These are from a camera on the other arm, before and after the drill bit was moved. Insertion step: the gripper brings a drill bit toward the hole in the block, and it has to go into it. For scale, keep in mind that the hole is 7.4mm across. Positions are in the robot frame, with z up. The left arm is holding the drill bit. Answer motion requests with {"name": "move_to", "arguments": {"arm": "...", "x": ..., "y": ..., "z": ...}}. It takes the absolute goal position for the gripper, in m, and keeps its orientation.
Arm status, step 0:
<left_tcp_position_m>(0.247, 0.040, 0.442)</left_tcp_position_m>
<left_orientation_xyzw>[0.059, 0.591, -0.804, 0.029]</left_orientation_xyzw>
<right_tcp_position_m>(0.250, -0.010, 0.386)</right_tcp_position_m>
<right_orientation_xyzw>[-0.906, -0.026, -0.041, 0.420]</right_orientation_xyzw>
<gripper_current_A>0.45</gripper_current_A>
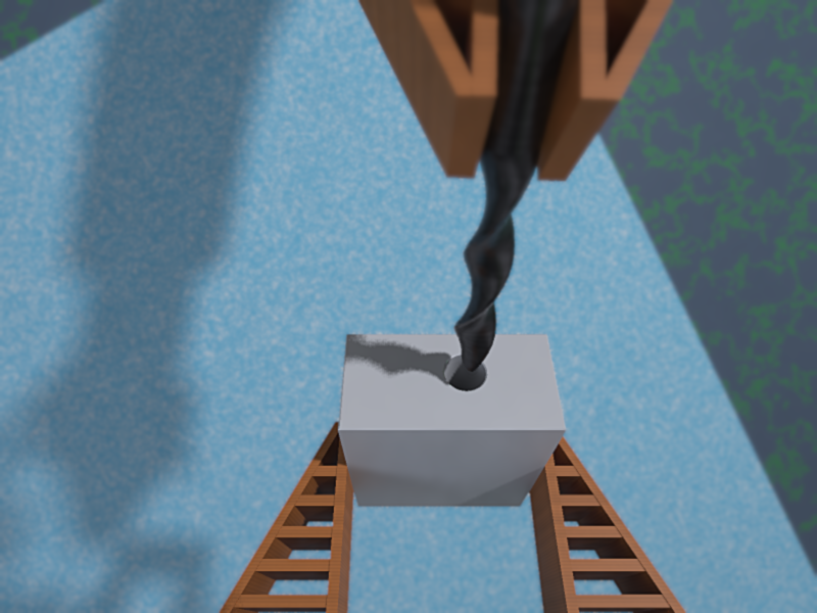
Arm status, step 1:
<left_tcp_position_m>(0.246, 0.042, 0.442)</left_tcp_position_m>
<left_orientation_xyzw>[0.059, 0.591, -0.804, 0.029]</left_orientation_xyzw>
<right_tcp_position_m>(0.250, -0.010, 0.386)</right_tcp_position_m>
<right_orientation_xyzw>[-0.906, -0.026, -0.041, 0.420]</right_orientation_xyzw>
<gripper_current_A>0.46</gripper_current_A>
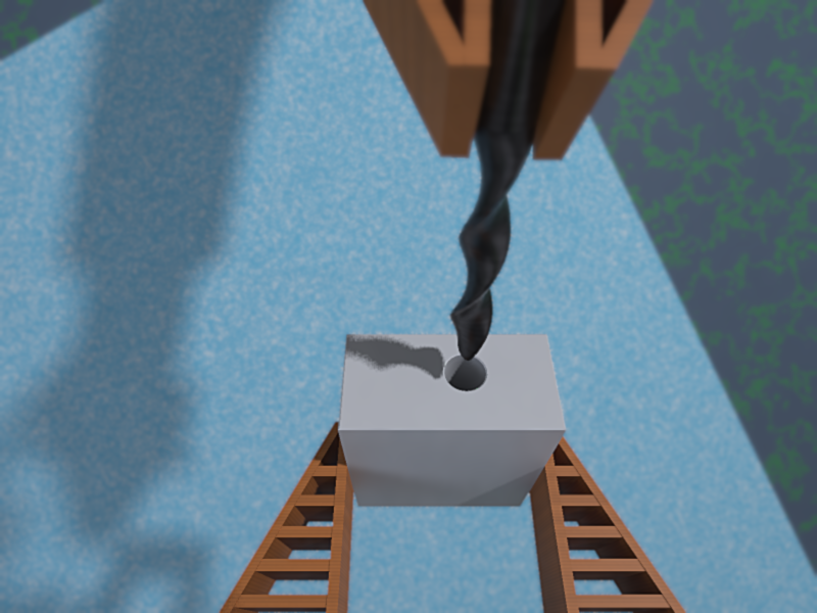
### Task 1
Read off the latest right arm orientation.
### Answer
[-0.906, -0.026, -0.041, 0.420]

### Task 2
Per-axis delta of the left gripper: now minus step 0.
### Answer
(-0.001, 0.002, 0.000)

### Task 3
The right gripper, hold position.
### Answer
{"name": "move_to", "arguments": {"arm": "right", "x": 0.250, "y": -0.010, "z": 0.386}}
